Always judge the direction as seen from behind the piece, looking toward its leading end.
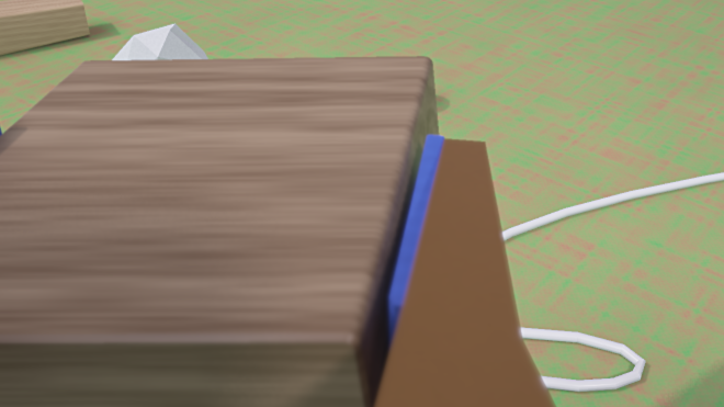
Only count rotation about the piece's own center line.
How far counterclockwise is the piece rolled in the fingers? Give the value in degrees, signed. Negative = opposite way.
6
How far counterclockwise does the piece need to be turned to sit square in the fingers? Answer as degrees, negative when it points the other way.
-6
